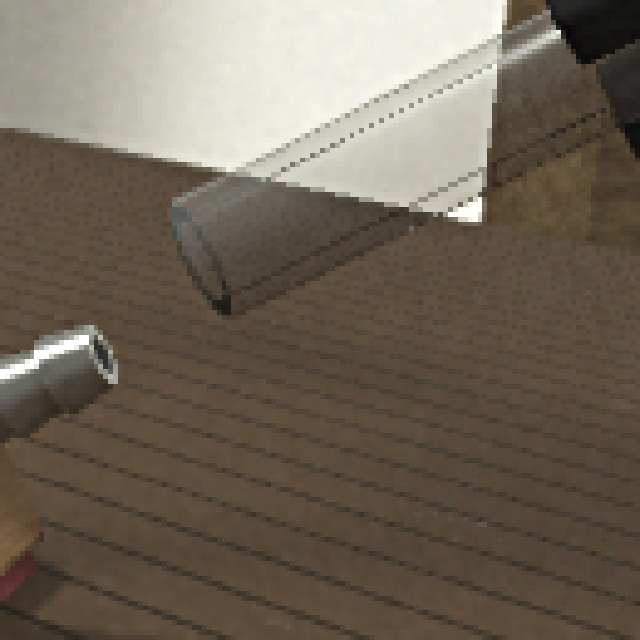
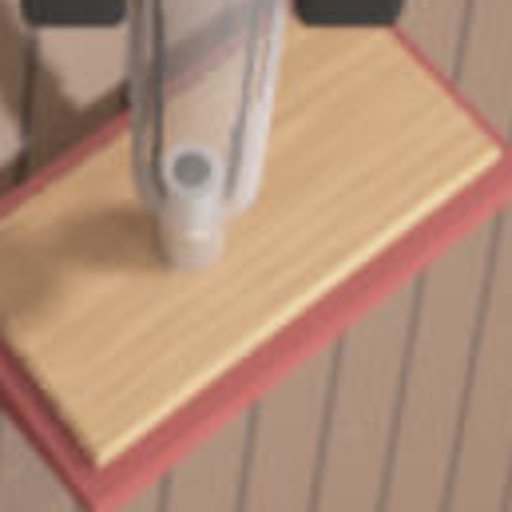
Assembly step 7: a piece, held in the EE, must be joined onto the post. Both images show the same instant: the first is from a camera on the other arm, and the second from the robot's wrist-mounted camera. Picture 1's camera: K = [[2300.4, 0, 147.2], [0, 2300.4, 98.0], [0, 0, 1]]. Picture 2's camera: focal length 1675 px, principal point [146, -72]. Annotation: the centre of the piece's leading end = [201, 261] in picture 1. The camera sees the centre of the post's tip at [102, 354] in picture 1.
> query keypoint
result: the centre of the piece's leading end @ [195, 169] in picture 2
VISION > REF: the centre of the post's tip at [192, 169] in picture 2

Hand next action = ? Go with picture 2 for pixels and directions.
Shift the piece 4.8 mm farther from the camera. Then guide it straight on.
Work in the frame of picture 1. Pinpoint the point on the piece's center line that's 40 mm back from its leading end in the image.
[587, 67]
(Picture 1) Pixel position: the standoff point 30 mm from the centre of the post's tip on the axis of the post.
[387, 217]
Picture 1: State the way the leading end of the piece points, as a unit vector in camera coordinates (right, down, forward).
[-0.86, 0.45, 0.22]
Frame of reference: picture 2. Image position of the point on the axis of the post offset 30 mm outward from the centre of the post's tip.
[200, 39]
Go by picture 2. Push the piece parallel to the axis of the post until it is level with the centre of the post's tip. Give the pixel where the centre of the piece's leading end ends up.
[192, 213]
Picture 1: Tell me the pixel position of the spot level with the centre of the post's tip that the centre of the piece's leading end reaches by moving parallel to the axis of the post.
[92, 313]
